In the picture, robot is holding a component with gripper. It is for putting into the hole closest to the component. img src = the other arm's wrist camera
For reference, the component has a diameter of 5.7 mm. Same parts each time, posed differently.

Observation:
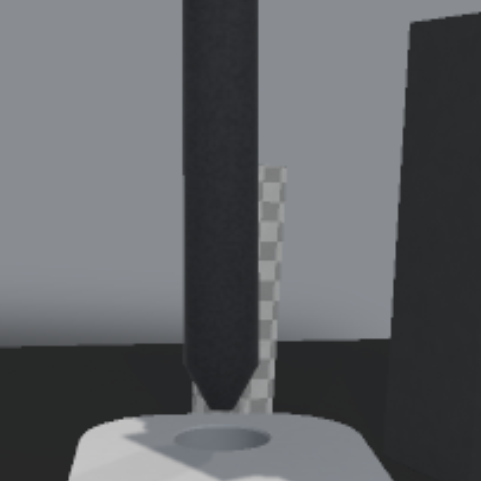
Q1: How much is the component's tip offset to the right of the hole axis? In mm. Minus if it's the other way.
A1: 0

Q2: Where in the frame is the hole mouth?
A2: [221, 437]

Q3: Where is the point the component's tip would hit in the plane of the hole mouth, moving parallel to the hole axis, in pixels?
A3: [221, 437]

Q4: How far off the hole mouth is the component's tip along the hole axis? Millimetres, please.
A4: 2 mm

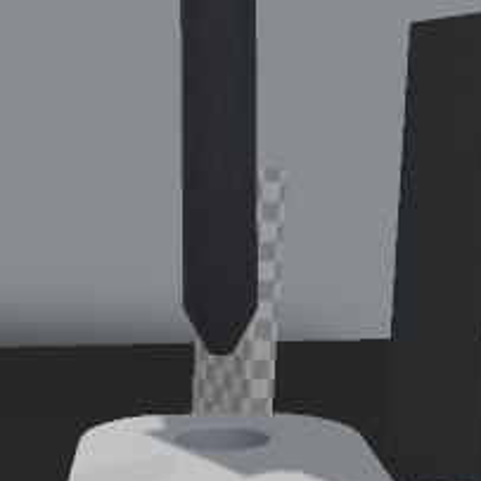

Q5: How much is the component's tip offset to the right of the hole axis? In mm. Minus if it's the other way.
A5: 0

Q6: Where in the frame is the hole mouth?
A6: [221, 437]

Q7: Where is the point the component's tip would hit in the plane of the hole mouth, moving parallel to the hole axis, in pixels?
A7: [221, 437]

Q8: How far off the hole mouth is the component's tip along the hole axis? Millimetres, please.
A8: 6 mm

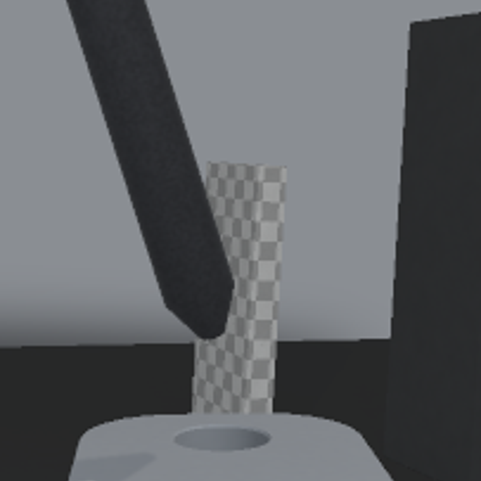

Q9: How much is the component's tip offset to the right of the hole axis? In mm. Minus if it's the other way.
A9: -1

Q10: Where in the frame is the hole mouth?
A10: [221, 437]

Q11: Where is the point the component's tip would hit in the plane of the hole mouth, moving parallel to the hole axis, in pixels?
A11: [213, 430]

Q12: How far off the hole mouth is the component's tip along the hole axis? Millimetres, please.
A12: 7 mm

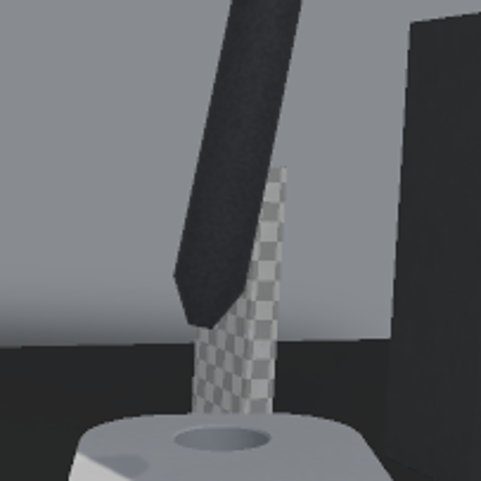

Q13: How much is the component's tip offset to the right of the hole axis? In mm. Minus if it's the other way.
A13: -2

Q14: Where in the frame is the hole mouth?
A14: [221, 437]

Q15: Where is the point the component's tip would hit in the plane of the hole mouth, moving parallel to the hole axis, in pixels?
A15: [200, 430]

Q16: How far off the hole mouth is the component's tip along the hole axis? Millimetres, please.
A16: 8 mm

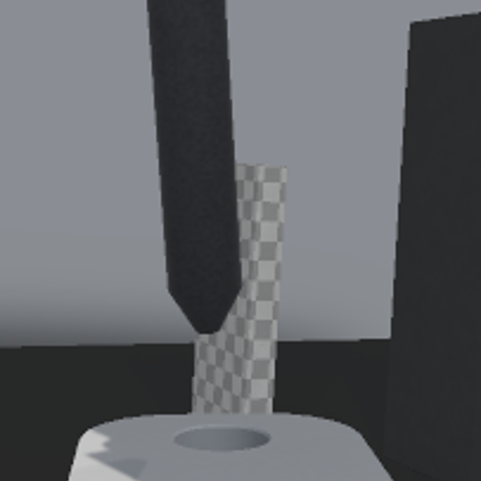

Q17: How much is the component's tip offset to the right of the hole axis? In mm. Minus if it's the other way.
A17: -1

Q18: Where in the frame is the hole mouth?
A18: [221, 437]

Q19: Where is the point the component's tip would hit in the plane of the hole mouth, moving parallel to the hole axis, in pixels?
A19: [208, 433]

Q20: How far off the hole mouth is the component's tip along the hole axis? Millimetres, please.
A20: 8 mm

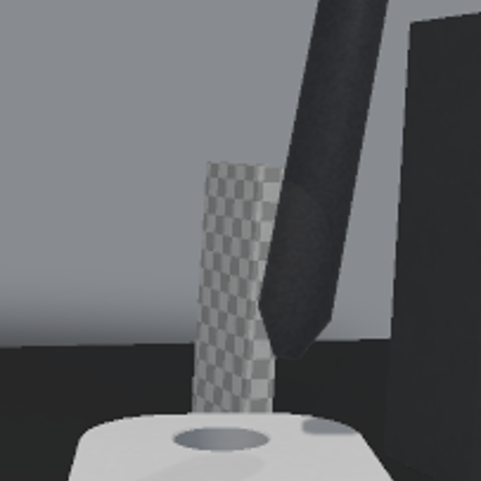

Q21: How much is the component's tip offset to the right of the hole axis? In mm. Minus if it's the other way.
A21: 5

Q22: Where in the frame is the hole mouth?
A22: [221, 437]

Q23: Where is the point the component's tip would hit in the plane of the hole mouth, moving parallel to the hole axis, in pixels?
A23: [286, 436]

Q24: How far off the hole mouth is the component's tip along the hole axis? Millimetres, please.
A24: 6 mm

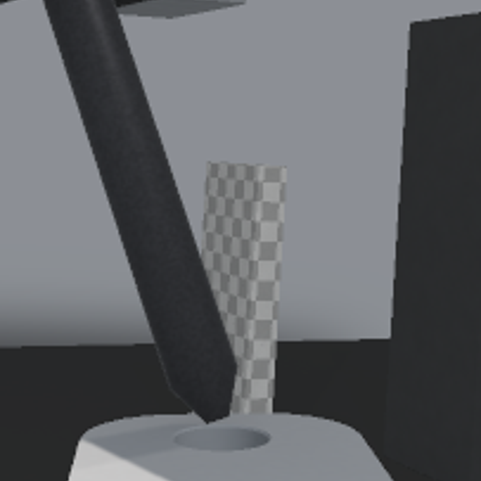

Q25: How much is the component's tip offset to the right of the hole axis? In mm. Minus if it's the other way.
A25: 0

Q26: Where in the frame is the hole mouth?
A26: [221, 437]

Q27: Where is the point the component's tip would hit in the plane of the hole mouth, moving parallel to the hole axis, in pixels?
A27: [217, 426]

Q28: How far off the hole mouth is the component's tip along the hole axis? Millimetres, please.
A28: 1 mm

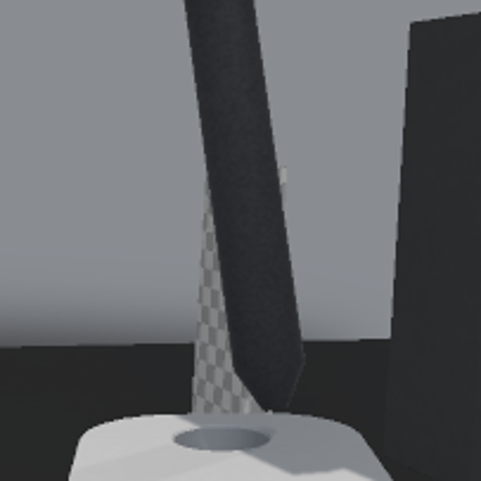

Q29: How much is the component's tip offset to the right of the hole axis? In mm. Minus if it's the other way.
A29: 4

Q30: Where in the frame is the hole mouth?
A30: [221, 437]

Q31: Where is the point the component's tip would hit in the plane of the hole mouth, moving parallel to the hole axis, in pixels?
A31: [275, 426]

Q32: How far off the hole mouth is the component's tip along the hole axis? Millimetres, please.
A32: 1 mm
